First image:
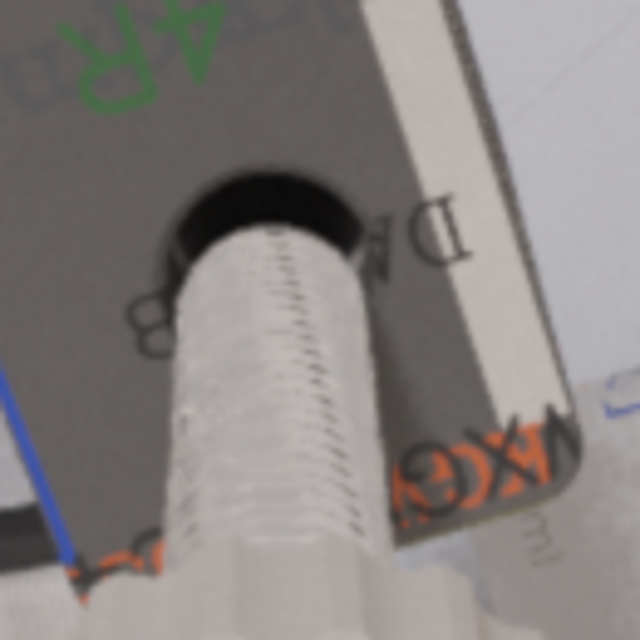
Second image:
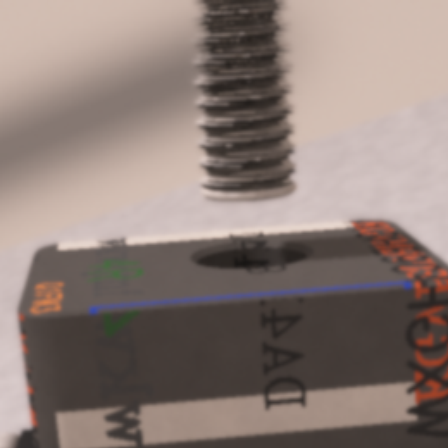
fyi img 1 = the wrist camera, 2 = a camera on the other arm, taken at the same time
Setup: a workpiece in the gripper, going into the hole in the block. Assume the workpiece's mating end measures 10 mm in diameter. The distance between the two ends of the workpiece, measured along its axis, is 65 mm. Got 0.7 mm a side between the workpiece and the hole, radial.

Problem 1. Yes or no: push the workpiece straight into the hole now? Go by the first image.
Yes. It's lined up and straight, so push it straight in.
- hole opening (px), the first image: (270, 277)
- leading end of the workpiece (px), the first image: (271, 315)
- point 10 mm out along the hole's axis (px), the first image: (272, 340)
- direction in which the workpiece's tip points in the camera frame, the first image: [0.02, -0.44, 0.90]
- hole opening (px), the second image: (251, 254)
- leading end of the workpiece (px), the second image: (248, 193)
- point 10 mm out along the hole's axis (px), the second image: (246, 154)
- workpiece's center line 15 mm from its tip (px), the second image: (241, 35)
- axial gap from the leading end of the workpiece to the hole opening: 6.1 mm
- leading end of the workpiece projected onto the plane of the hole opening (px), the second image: (251, 254)
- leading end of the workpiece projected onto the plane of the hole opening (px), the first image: (270, 277)
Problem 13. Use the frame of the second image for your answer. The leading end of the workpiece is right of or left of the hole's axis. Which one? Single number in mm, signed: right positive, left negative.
0.0
